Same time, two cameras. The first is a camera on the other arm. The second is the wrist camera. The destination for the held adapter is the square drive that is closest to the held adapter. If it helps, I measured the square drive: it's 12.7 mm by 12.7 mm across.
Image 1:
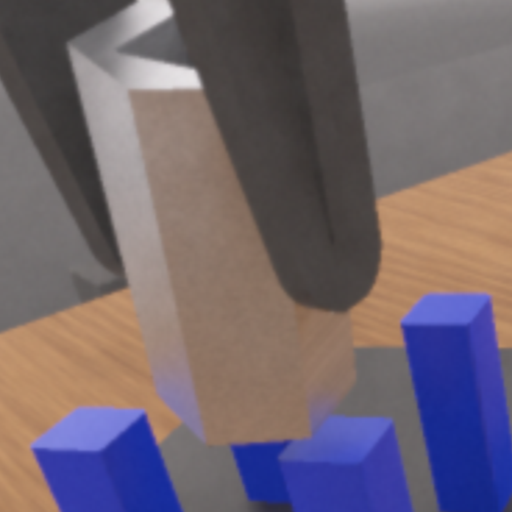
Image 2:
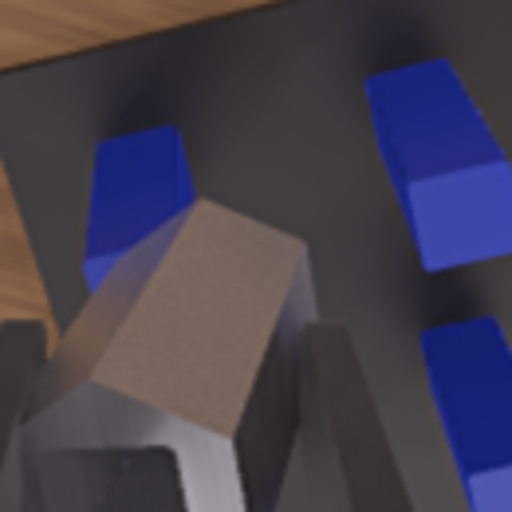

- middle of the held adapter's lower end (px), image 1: (258, 389)
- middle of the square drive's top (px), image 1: (336, 438)
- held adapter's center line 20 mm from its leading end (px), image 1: (236, 260)
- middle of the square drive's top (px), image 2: (143, 292)
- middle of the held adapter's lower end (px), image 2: (220, 300)
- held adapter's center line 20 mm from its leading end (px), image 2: (183, 377)
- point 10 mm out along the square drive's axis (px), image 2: (143, 332)
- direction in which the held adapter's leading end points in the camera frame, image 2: [0.21, -0.32, 0.92]
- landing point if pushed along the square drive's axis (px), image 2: (217, 271)
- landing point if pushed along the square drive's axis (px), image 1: (273, 438)

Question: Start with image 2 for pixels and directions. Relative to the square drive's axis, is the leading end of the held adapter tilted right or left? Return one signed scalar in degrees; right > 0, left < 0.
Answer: 13.8

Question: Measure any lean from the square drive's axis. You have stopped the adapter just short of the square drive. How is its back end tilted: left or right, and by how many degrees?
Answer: Left, 13.8°

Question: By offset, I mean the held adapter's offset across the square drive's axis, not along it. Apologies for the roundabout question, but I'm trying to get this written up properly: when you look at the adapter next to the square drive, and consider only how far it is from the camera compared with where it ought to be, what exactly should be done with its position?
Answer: Move it farther from the camera

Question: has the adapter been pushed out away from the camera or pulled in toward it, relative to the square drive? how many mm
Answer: pulled in toward the camera, 3 mm

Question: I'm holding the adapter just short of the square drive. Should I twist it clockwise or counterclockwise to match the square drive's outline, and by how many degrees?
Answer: Counterclockwise, 3.5 degrees.

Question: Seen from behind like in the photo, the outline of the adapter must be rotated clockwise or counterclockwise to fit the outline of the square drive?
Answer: counterclockwise

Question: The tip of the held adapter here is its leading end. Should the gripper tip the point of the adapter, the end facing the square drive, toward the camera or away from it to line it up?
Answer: Toward the camera
